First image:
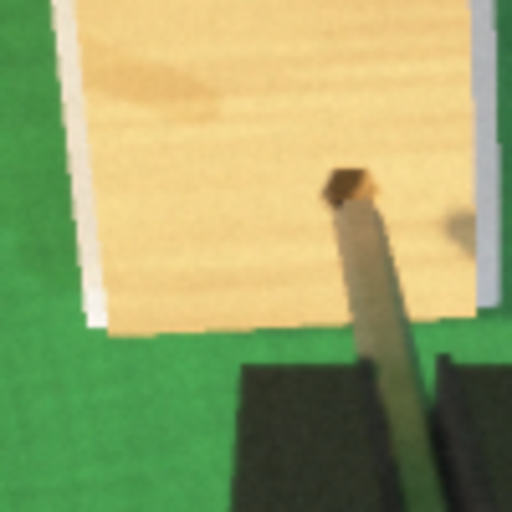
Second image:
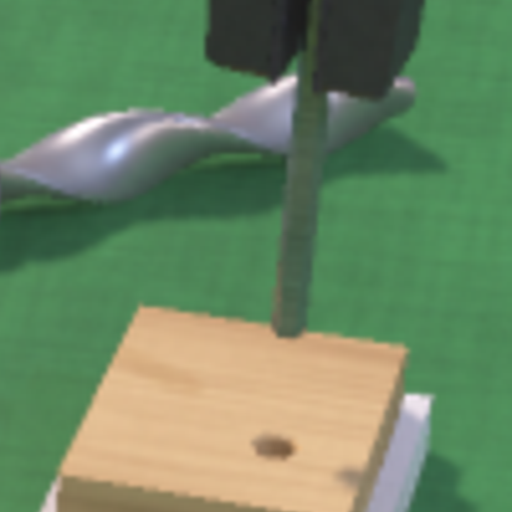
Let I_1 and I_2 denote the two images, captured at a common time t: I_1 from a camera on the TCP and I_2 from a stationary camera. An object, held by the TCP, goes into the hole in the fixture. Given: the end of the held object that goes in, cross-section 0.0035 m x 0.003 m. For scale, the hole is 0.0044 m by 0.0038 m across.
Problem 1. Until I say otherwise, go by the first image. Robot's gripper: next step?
Swing the object's rear end 2° left, pivoting on its tip. Shift the object 3 mm away from the camera. Then push it straight in.
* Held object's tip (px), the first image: (357, 218)
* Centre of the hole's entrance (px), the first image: (350, 194)
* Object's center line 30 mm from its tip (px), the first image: (400, 413)
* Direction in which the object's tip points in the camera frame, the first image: [0.00, -0.37, 0.93]
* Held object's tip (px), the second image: (288, 332)
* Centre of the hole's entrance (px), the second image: (275, 445)
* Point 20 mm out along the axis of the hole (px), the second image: (284, 275)
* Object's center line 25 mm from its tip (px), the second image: (311, 110)
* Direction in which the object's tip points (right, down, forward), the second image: [-0.09, 0.84, 0.53]
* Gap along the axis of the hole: 12 mm
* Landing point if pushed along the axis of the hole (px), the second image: (282, 430)
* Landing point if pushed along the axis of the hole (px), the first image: (351, 160)

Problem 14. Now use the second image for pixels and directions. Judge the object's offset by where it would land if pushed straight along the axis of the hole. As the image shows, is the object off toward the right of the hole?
Yes
